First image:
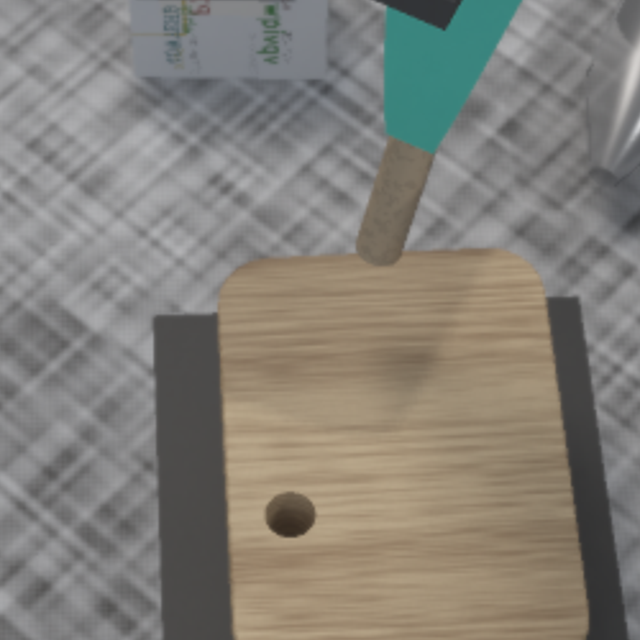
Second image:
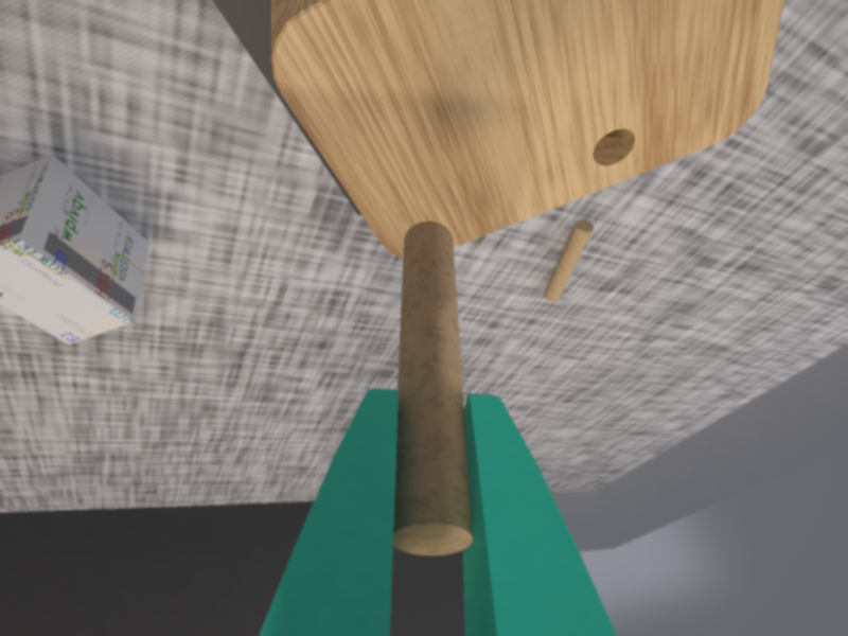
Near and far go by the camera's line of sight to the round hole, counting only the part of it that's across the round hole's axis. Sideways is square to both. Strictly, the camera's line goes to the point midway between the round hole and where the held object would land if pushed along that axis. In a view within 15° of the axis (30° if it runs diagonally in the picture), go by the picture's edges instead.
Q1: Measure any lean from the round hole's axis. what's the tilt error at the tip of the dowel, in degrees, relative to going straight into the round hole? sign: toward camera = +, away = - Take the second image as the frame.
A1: -12°
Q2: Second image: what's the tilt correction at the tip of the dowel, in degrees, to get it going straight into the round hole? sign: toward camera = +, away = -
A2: +12°
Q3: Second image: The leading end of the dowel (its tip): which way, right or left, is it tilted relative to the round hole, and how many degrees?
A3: Right, 5°
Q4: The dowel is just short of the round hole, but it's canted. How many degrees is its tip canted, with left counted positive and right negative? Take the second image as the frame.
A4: -5°
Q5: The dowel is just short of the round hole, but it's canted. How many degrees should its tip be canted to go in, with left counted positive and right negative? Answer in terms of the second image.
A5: +5°
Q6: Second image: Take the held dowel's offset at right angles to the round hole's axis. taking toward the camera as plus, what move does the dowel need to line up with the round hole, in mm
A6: -21 mm
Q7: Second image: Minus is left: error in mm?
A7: -36 mm
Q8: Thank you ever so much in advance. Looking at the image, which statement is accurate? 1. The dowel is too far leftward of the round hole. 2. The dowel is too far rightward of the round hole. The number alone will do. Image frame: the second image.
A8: 1
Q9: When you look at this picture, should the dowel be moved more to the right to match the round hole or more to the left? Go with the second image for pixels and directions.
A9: right
